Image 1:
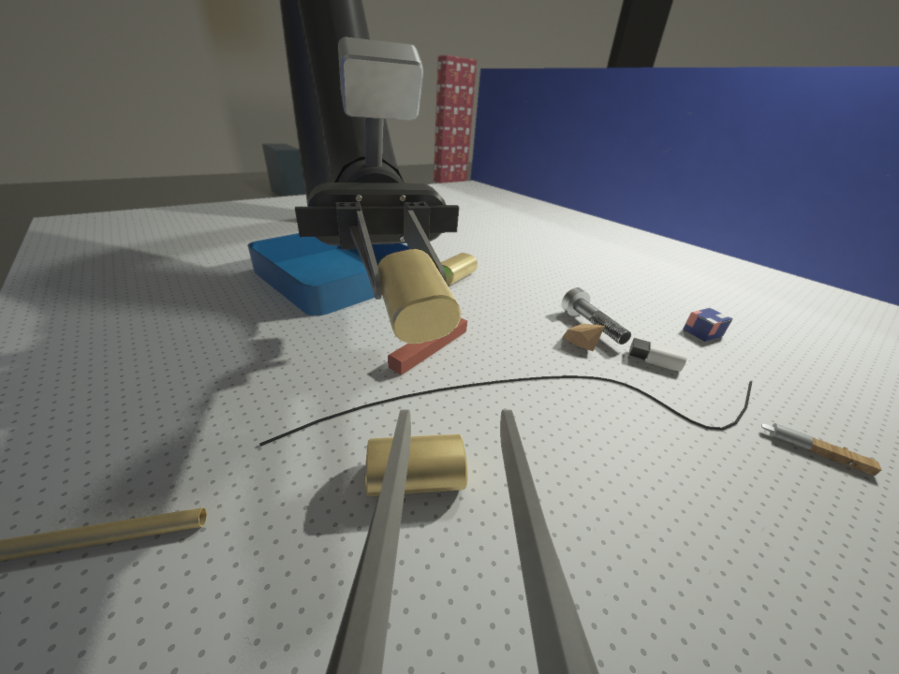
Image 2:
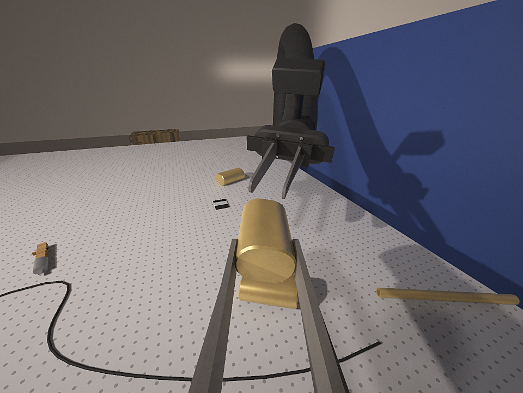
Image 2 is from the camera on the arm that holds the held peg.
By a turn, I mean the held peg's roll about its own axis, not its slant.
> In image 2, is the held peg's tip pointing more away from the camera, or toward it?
Away

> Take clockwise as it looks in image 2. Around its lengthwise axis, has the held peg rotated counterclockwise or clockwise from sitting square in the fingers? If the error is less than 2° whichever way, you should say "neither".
Clockwise

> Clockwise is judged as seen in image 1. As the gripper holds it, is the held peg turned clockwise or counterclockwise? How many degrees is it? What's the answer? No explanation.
Counterclockwise, 10°
